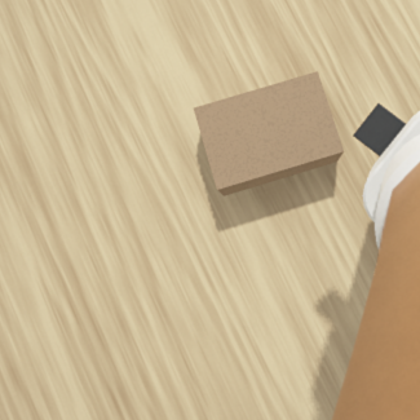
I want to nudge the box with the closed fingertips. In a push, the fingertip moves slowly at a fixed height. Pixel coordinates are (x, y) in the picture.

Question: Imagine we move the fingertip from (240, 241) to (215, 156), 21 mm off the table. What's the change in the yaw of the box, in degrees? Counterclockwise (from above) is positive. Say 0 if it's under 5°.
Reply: -28

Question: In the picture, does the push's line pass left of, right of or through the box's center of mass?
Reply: Left of it

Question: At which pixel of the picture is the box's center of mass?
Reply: (268, 136)

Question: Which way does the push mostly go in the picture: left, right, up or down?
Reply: up
